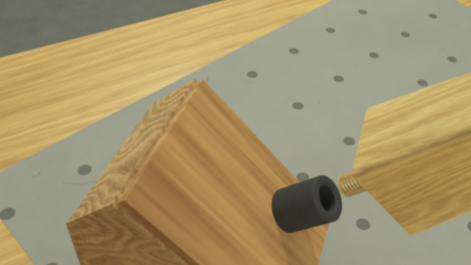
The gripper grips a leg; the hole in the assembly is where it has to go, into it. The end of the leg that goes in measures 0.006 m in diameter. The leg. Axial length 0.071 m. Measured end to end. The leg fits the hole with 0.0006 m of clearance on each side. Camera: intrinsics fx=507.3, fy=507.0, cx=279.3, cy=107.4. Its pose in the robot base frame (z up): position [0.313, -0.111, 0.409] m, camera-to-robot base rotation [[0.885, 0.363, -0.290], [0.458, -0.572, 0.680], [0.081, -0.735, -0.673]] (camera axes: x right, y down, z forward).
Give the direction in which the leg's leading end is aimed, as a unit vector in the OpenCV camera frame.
[-0.70, 0.38, 0.60]

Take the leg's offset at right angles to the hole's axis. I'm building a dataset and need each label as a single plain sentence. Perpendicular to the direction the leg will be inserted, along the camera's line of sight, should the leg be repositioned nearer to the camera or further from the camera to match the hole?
It should be repositioned further from the camera.

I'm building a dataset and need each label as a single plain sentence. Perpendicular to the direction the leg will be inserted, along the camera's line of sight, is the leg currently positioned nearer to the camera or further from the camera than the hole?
It is positioned nearer to the camera.

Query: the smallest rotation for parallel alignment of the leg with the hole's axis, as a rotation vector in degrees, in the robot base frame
[-1, 4, 0]

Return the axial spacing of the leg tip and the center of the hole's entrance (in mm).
6.8

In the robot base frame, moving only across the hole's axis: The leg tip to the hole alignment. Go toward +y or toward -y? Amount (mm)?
0.4 mm +y

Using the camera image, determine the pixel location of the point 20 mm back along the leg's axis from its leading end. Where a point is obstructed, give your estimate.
(411, 161)

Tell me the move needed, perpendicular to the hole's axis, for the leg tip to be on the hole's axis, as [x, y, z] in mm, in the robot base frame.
[1.6, 0.4, -1.6]

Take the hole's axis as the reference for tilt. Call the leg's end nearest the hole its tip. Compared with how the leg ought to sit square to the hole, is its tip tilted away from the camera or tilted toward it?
Away from the camera

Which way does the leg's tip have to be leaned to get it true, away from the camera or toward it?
Toward

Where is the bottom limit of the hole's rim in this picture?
(332, 211)

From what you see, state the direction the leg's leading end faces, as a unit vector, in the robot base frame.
[-0.66, -0.13, -0.74]

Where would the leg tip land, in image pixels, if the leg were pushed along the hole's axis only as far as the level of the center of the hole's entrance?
(323, 192)

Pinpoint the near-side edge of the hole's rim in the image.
(321, 200)

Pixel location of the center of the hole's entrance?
(328, 197)

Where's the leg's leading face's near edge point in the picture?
(338, 188)

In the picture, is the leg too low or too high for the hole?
It's too high in the picture.

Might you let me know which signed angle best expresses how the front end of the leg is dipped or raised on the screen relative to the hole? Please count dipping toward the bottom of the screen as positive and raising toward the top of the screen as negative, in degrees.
+3°

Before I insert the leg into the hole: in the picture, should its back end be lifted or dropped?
Dropped

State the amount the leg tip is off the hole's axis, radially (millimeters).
2.3
